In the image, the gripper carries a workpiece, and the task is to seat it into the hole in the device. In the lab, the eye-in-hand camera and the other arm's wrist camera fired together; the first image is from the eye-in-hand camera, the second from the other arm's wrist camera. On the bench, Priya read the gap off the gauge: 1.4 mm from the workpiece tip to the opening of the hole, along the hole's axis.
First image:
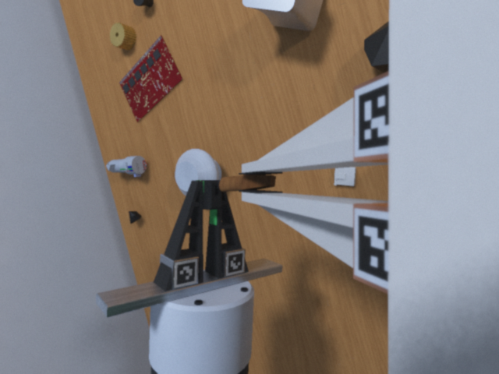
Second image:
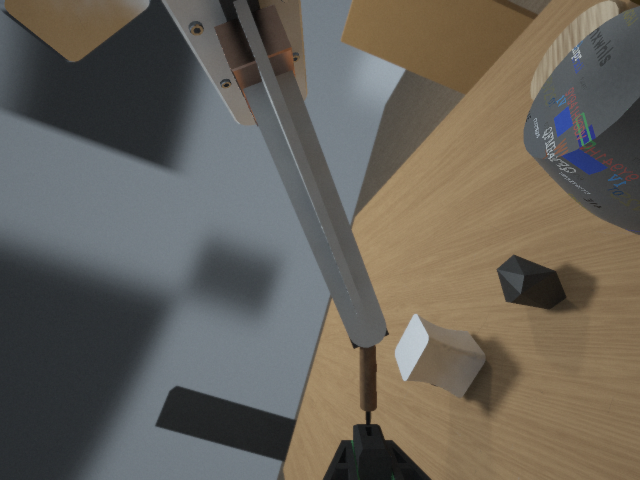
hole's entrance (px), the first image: (216, 190)
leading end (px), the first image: (218, 184)
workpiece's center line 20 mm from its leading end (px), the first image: (238, 183)
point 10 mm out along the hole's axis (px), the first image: (226, 190)
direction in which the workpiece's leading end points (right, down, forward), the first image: [-0.64, 0.04, 0.76]
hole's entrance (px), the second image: (369, 431)
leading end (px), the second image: (368, 421)
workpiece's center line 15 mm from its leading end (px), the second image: (368, 379)
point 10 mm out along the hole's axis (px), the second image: (369, 402)
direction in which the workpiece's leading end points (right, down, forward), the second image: [0.00, 0.99, -0.11]
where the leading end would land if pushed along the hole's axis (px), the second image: (368, 425)
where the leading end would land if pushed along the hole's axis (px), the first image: (217, 184)

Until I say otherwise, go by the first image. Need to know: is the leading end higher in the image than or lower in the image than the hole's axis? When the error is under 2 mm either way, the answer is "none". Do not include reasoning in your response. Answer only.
higher

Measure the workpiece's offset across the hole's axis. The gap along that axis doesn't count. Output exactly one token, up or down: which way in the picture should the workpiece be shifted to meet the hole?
down

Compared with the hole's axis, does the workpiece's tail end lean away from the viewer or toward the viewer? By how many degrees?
0°

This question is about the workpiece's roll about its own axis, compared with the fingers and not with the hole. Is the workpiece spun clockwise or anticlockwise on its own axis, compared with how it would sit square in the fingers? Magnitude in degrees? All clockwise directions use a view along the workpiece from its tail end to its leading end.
Unclear from this view: somewhere between 22° clockwise and 7° anticlockwise. A closer look or another angle would help.

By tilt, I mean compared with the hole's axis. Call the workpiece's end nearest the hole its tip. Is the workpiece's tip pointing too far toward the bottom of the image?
Yes

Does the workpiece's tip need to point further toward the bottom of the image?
No

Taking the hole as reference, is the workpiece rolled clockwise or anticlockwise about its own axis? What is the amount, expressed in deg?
Can't tell exactly from this view: somewhere between 19° clockwise and 10° anticlockwise. I'd look again from closer, or from another side.

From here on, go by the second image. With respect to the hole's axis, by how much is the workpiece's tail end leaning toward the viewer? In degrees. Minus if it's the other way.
-3

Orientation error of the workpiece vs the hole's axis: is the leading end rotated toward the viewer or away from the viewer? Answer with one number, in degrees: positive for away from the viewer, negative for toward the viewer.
-3
